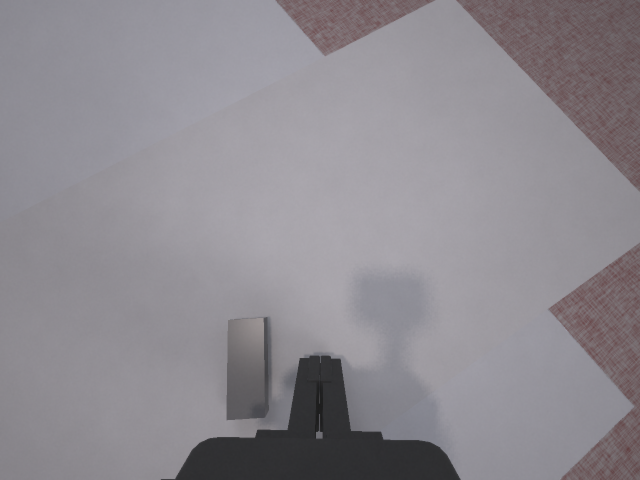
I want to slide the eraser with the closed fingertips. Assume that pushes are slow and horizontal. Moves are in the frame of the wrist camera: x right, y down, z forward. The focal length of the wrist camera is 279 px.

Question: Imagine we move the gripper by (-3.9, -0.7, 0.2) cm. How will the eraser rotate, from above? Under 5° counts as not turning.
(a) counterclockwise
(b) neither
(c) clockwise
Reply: b

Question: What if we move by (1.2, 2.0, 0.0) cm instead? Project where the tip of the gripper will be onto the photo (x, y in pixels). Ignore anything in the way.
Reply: (341, 411)

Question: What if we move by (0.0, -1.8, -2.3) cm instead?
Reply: (319, 364)
